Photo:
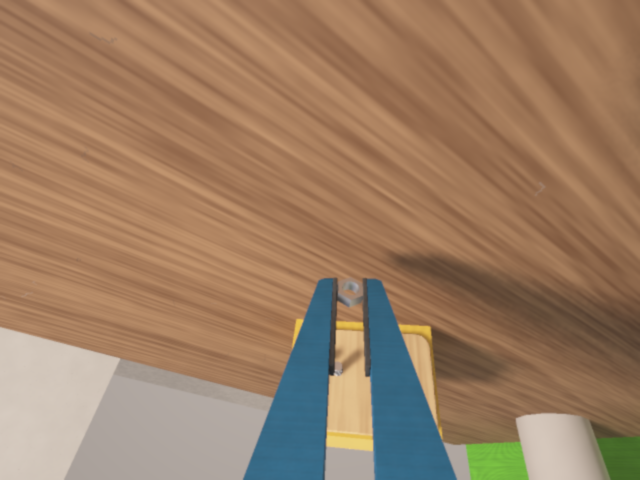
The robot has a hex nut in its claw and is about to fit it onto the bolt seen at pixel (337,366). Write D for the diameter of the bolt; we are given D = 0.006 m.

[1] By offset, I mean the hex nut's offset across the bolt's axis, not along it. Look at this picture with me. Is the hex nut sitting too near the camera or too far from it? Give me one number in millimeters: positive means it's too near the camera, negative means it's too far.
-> +1.1 mm

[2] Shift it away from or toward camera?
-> Away

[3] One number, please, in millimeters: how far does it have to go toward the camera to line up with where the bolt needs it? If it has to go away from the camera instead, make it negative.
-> -1.1 mm

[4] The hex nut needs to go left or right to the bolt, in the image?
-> Left

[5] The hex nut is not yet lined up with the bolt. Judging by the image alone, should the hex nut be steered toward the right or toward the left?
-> Toward the left
